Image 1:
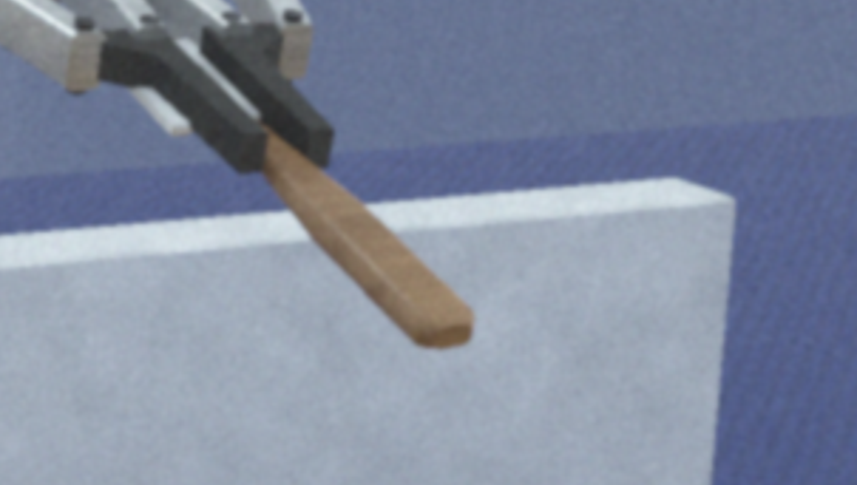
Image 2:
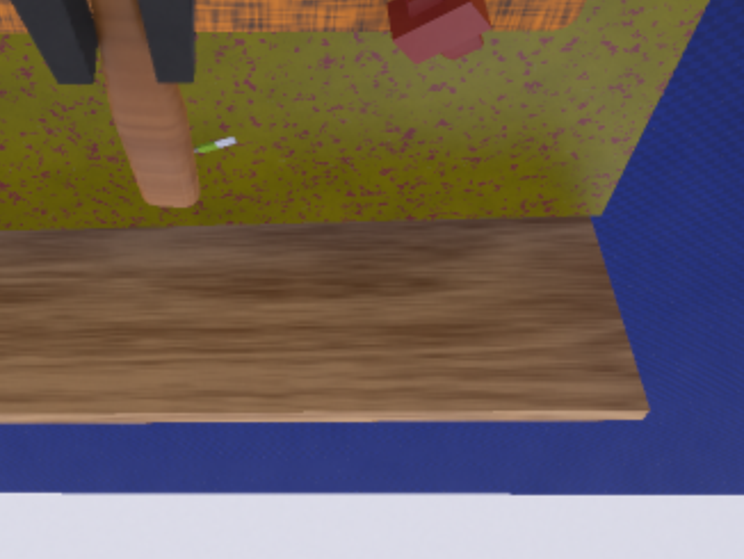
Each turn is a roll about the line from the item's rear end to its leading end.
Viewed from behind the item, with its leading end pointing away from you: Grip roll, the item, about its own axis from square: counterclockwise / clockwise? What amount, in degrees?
5° clockwise

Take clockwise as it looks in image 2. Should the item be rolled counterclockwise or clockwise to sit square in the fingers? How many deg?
5° counterclockwise

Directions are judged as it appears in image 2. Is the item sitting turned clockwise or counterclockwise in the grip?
Clockwise
